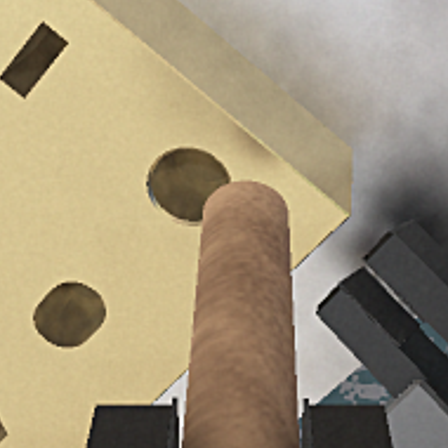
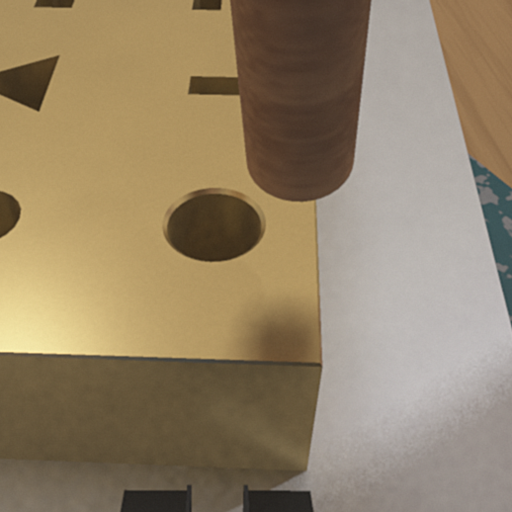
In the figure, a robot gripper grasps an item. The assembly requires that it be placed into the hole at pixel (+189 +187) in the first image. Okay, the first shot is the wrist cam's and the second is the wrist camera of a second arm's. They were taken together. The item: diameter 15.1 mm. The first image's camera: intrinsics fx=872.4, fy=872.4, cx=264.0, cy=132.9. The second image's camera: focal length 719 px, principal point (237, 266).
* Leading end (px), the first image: (245, 215)
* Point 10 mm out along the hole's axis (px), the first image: (179, 209)
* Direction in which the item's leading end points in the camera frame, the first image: [-0.01, -0.53, 0.85]
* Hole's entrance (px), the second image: (214, 223)
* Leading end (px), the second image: (299, 157)
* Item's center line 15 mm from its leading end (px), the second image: (300, 80)
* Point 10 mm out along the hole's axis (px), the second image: (212, 179)
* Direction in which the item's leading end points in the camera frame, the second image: [0.07, 0.49, 0.87]
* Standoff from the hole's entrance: 21.2 mm
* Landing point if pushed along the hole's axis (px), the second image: (292, 258)
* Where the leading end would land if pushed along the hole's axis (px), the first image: (259, 166)

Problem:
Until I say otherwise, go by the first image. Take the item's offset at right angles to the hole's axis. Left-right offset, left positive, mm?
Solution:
-11.7 mm

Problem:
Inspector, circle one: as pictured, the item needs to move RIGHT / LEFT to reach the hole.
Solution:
Left

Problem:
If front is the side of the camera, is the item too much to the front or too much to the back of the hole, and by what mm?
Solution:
Too much to the front, 9.5 mm.

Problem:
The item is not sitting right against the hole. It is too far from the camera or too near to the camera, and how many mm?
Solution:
Too near to the camera, by 9.5 mm.

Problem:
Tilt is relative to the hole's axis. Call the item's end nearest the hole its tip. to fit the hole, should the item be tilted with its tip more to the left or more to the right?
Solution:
right

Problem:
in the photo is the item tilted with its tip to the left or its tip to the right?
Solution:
left

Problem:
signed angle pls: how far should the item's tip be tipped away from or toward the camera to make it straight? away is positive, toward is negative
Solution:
+7.4°

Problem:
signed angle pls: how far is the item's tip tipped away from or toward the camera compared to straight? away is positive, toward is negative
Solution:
-7.4°

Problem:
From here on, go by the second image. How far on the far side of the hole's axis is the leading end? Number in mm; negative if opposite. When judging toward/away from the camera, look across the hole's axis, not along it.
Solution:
-7.7

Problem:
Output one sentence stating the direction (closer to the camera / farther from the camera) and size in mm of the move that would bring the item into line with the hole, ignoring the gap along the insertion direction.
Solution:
Move it 7.7 mm farther from the camera.
